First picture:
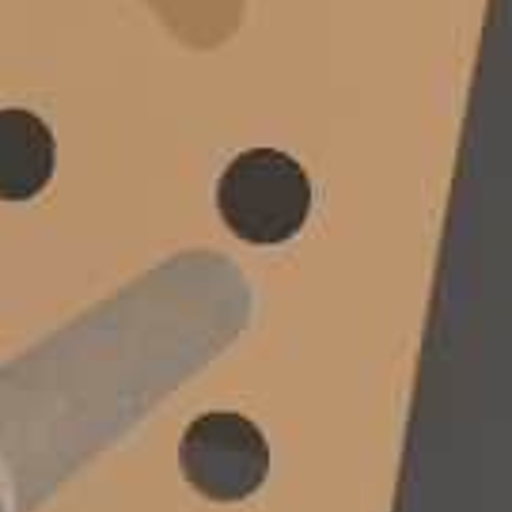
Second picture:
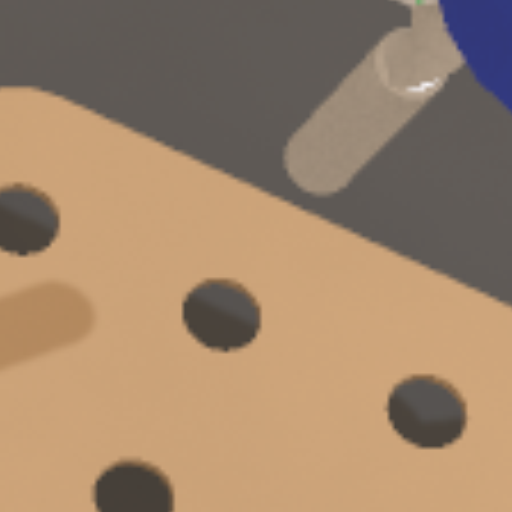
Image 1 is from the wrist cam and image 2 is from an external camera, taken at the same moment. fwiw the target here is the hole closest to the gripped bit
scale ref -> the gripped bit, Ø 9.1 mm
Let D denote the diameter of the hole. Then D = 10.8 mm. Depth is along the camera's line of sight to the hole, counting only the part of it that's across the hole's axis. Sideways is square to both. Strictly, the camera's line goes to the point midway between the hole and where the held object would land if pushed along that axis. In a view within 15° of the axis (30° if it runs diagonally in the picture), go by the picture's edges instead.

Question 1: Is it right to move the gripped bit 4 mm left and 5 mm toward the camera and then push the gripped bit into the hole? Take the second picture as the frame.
No. Swing the gripped bit's rear end 8° left and 6° away from the camera, pivoting on its leading end. Then make that move, and guide it straight in.
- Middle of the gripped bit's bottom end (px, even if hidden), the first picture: [205, 296]
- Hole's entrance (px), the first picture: [263, 196]
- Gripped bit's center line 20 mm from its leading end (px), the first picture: [104, 370]
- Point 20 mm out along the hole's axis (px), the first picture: [215, 216]
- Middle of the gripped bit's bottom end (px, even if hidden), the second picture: [317, 162]
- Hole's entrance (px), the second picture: [221, 314]
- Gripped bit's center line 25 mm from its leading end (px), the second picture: [371, 105]
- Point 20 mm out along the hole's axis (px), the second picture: [246, 253]
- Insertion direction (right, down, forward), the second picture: [-0.01, 0.50, 0.86]
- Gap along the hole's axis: 41 mm
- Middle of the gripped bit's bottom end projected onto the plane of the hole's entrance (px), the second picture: [262, 293]
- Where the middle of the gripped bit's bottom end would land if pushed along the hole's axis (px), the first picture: [305, 238]
